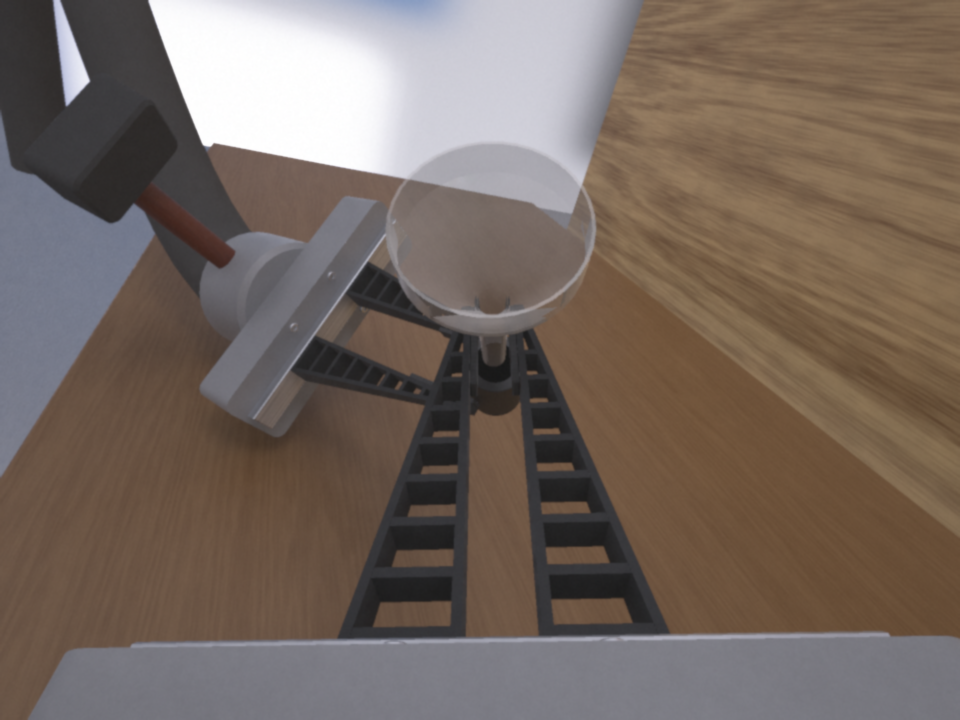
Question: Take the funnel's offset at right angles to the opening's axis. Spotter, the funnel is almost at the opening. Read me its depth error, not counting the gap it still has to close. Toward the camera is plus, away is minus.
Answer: -2.5 mm

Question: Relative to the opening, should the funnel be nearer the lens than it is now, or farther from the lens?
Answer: Nearer

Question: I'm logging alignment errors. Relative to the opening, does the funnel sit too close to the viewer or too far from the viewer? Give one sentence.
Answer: It sits too far from the viewer.
